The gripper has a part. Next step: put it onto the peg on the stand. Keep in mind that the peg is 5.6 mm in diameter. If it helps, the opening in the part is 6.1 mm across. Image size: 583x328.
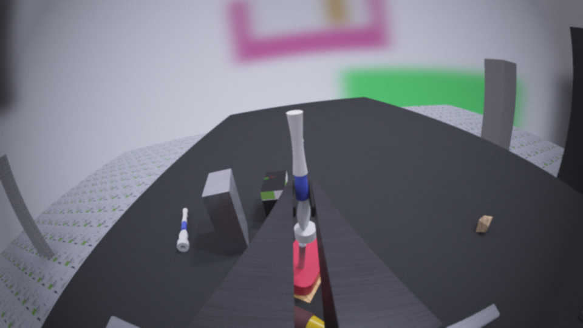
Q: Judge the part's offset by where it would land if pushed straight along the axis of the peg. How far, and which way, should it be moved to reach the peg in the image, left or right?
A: 2.0 mm left
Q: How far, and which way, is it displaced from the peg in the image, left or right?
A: 2.0 mm right
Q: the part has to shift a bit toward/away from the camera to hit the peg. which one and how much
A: away, 2.7 mm
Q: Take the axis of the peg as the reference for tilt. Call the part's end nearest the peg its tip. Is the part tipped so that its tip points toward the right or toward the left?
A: Its tip points toward the right.
